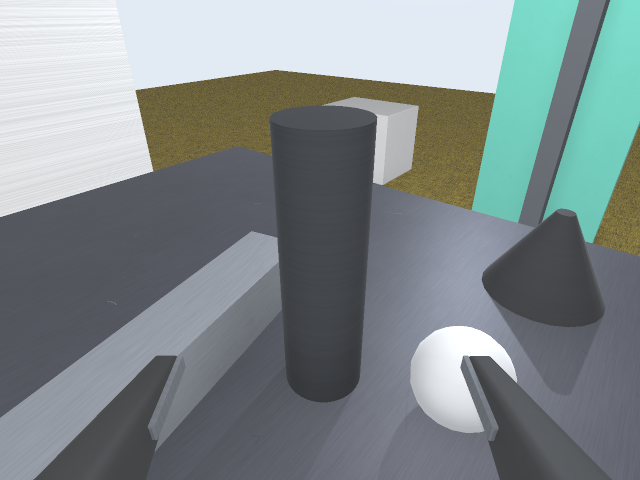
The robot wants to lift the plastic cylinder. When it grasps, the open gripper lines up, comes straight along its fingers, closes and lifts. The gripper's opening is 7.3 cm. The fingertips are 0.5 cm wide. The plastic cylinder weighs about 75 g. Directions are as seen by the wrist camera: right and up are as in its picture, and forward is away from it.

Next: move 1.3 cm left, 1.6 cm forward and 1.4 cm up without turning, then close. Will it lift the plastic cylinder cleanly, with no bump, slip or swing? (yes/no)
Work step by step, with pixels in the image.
Open fingertips: [160, 297] and [400, 297]
Their height above the table: 5.8 cm
Way in: clear.
Between the pads: nothing. They close 0.8 cm short of it.
Answer: no

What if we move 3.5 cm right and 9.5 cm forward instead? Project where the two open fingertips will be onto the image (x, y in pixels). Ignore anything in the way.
[318, 303] and [463, 303]

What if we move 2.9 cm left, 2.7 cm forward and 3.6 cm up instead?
[126, 228] and [345, 227]
